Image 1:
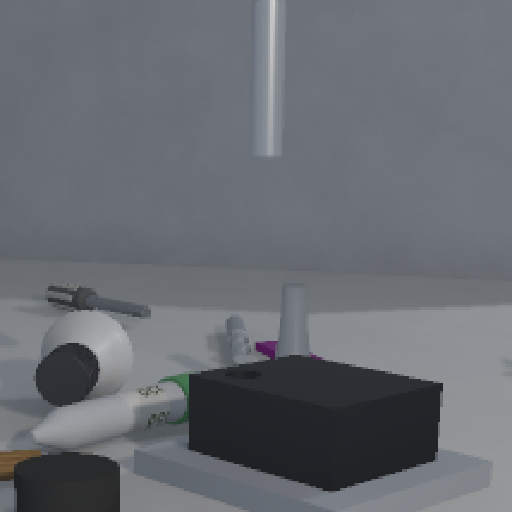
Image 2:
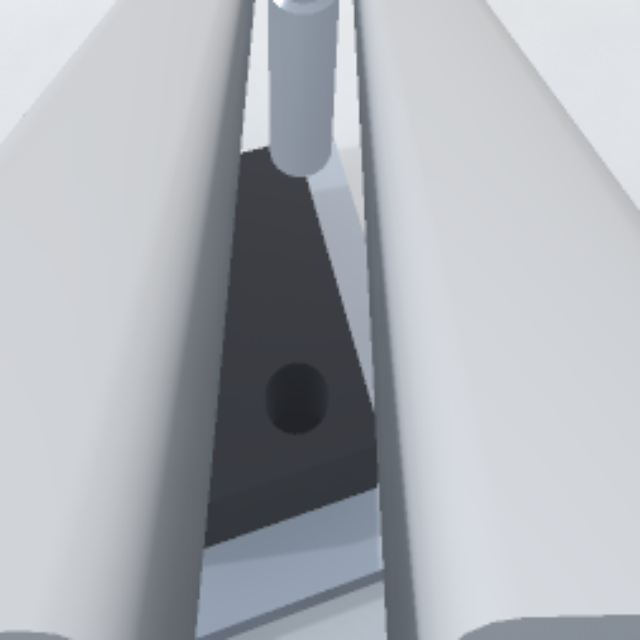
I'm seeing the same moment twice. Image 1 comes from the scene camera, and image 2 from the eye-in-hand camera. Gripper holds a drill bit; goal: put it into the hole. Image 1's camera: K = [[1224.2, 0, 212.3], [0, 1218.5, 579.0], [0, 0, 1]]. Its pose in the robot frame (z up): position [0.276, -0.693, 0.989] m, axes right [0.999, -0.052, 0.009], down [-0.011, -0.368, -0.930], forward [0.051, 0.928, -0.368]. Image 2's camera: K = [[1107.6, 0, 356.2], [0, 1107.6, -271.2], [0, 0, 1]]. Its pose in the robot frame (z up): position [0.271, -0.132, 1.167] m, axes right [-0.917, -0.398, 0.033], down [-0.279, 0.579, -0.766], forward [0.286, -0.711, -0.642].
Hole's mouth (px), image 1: (243, 374)
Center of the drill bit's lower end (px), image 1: (265, 158)
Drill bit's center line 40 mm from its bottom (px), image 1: (268, 36)
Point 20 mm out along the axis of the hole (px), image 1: (244, 323)
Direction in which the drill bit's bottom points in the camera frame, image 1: [0.00, 0.93, 0.38]
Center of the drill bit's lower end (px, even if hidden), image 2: (300, 151)
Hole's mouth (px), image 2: (296, 397)
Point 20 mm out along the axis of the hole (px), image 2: (296, 362)
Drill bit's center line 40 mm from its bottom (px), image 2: (303, 25)
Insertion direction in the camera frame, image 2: [-0.03, 0.77, 0.64]
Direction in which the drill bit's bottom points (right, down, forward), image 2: [-0.04, 0.77, 0.64]
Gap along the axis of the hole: 81.3 mm
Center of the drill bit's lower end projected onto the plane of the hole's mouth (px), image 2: (300, 329)
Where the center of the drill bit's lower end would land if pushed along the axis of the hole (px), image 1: (260, 382)
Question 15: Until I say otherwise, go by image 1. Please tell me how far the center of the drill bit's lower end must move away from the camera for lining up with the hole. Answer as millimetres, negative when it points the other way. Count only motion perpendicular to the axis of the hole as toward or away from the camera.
13.1
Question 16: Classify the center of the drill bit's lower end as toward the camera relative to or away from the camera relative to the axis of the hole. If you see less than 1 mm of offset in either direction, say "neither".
Toward
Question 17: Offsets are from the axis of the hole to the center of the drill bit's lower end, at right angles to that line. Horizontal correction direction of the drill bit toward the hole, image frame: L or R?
L
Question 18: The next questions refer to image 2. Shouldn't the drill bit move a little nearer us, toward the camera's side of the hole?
Yes
